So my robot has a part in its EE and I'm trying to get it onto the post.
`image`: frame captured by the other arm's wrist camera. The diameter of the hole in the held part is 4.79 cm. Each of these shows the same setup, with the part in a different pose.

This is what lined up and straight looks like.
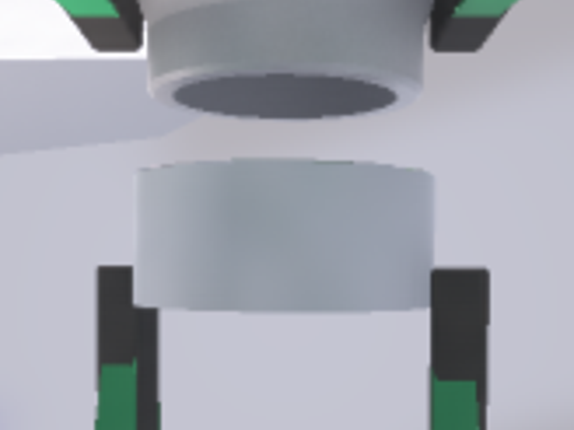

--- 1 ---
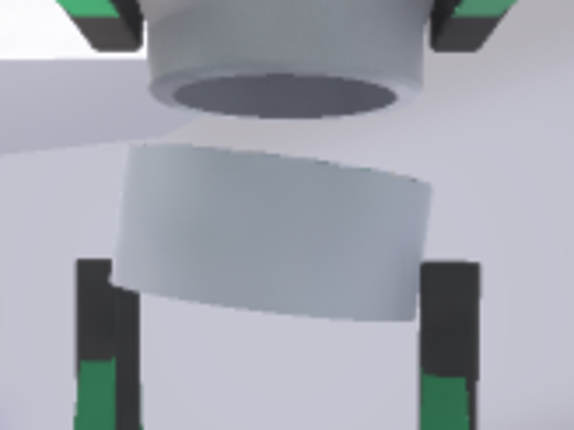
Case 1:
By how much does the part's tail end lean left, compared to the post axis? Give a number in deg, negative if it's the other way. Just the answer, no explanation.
7
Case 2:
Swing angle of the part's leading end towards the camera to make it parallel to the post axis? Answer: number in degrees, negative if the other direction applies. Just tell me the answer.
-2
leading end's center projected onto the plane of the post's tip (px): x=280, y=94
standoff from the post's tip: 12.3 mm

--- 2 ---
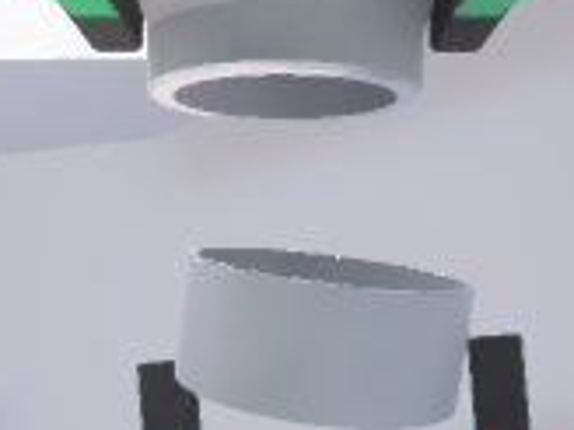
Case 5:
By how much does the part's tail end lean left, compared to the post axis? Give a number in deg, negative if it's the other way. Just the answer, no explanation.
7
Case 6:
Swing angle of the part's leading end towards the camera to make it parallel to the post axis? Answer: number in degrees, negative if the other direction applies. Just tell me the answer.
-6
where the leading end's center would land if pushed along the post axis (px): x=332, y=105
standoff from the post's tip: 28.5 mm

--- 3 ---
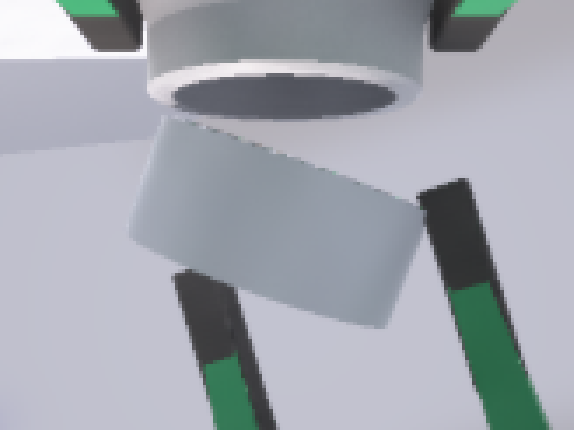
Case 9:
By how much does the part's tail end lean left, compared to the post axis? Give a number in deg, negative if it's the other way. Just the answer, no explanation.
20
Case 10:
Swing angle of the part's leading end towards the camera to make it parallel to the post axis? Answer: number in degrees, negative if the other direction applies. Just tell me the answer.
-5
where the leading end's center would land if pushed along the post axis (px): x=299, y=109
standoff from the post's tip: 10.0 mm

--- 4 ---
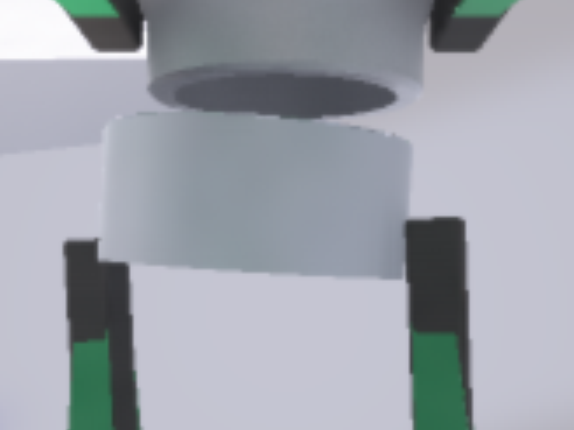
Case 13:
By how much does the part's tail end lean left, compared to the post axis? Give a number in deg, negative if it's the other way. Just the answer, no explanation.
3
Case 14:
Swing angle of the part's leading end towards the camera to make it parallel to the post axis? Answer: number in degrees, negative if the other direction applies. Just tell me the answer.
-1
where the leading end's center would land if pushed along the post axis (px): x=260, y=95
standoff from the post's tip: 7.1 mm

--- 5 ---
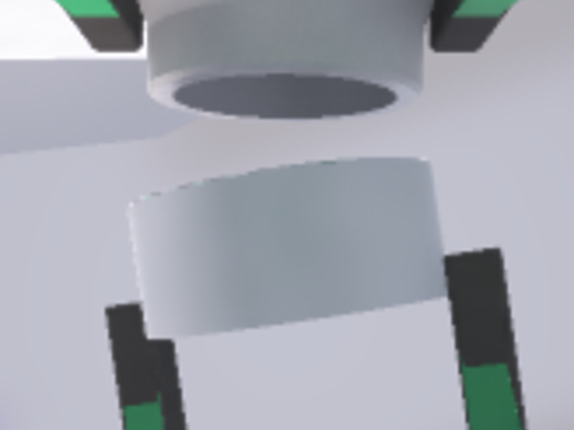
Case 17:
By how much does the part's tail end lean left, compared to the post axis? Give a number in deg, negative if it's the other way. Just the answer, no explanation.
-9
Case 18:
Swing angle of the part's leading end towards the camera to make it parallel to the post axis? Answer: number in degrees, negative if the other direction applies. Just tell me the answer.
2
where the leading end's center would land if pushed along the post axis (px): x=280, y=96
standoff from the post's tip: 15.4 mm

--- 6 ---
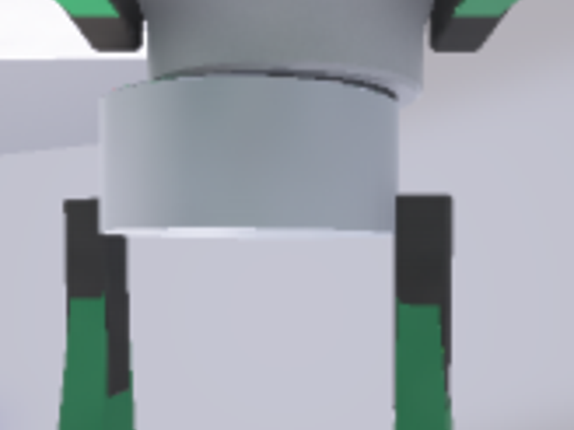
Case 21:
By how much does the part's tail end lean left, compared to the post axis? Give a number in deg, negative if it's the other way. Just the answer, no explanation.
0
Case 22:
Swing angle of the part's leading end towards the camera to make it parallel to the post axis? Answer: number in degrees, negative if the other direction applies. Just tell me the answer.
0
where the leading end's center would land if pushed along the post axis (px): x=250, y=101
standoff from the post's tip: 1.2 mm

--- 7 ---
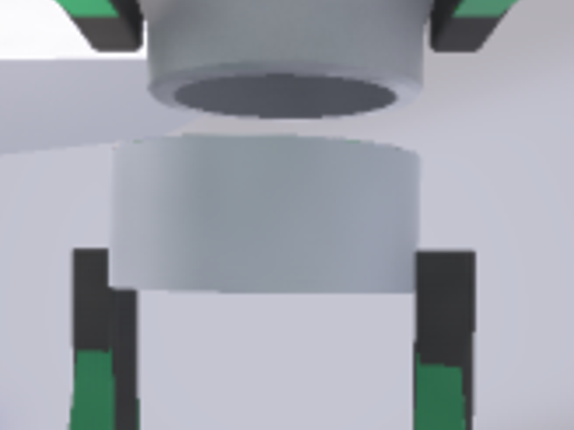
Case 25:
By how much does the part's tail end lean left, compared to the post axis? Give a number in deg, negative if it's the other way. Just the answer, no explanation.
1
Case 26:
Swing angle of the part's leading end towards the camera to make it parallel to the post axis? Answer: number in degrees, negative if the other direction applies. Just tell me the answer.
0
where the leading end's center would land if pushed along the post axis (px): x=266, y=94
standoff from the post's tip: 10.4 mm
